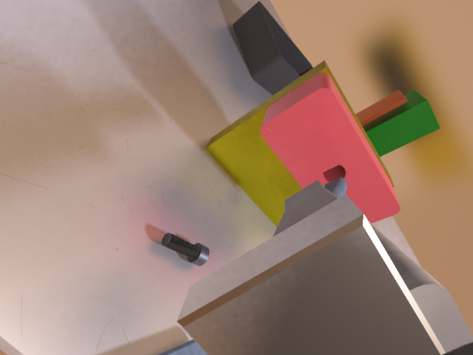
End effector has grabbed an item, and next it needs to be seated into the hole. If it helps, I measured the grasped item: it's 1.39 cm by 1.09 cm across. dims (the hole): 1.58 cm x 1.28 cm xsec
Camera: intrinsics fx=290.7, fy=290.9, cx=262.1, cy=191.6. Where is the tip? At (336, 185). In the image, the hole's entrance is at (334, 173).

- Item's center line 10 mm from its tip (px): (333, 190)
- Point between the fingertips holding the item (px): (316, 214)
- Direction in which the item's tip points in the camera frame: [0.38, -0.30, 0.88]
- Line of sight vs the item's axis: 18 deg
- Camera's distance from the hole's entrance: 21.0 cm
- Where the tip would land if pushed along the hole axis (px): (334, 170)
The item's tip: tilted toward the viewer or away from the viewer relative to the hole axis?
Away
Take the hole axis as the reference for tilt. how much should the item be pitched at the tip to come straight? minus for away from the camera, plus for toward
+21°
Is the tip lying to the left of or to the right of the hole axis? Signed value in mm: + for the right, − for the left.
0.4
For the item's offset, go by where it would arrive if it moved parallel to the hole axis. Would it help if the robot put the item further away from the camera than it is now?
Yes
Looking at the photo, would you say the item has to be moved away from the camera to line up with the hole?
Yes
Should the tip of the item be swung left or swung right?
It should be swung left.
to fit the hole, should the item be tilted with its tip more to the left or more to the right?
left
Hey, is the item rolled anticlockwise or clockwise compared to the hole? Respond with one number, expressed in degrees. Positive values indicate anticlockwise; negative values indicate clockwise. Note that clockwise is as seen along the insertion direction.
0
